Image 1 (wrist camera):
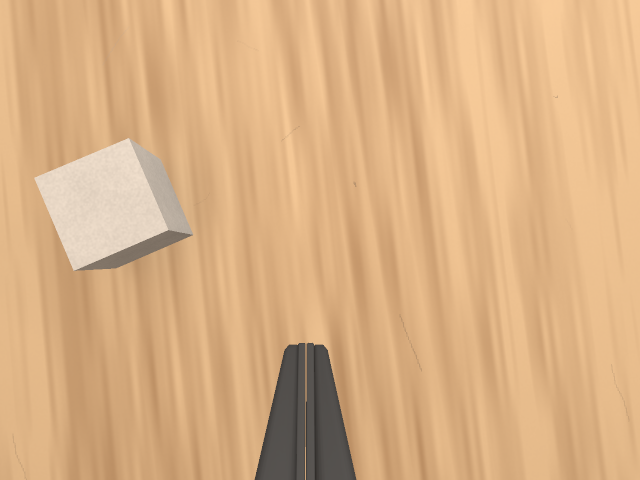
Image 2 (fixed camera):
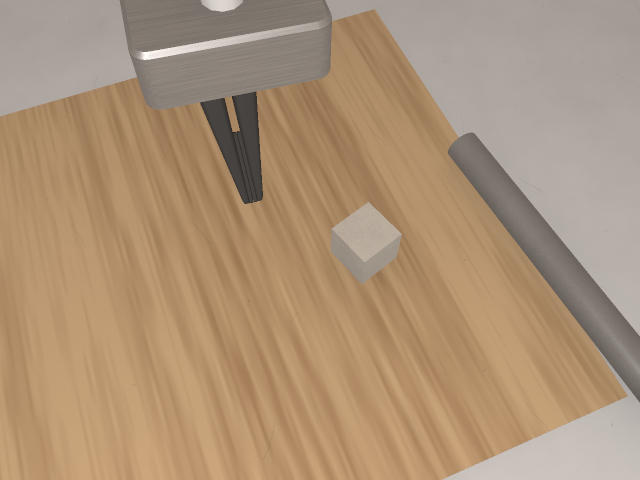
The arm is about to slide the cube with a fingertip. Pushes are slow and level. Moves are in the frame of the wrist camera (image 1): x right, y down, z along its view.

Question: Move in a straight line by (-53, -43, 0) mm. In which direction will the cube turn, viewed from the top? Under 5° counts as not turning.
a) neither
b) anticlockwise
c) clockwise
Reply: b
